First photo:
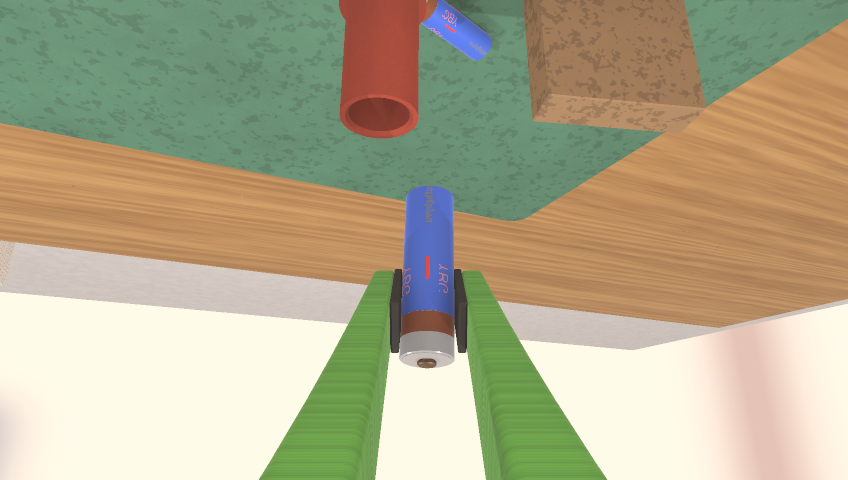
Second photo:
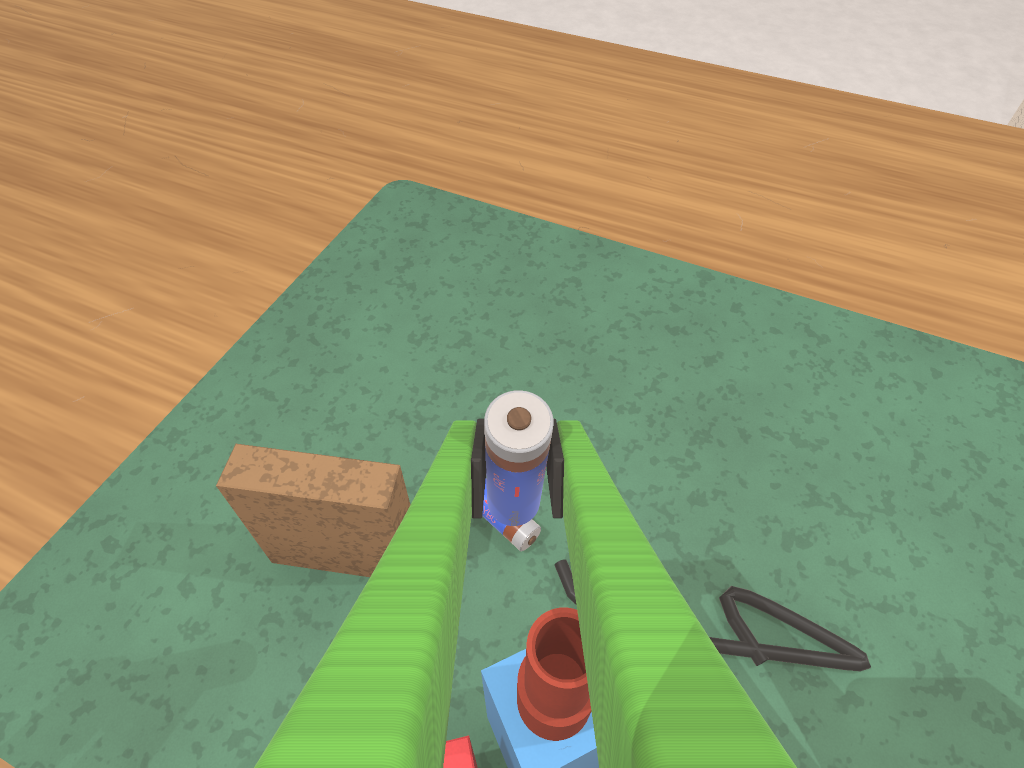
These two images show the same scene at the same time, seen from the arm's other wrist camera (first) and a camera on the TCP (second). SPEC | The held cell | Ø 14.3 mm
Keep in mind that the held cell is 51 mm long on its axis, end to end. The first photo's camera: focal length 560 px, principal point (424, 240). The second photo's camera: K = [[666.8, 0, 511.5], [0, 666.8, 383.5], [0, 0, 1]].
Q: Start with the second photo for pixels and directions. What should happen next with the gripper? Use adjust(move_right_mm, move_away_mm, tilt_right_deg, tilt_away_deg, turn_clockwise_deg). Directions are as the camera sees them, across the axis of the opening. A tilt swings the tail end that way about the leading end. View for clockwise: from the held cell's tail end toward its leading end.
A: adjust(16.3, -35.6, -2, 8, 0)
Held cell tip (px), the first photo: (429, 198)
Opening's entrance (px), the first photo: (379, 117)
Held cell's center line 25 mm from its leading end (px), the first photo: (428, 273)
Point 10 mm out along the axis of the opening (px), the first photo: (377, 154)
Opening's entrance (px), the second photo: (565, 646)
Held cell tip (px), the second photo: (513, 500)
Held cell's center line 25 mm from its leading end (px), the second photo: (515, 465)
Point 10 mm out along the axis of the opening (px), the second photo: (568, 633)
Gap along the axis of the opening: 3.9 mm
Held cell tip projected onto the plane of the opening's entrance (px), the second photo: (513, 507)
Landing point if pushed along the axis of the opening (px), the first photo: (429, 186)

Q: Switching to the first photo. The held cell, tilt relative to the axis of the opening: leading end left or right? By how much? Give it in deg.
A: 1.4° right

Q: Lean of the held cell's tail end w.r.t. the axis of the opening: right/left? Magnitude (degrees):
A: 1.4° left
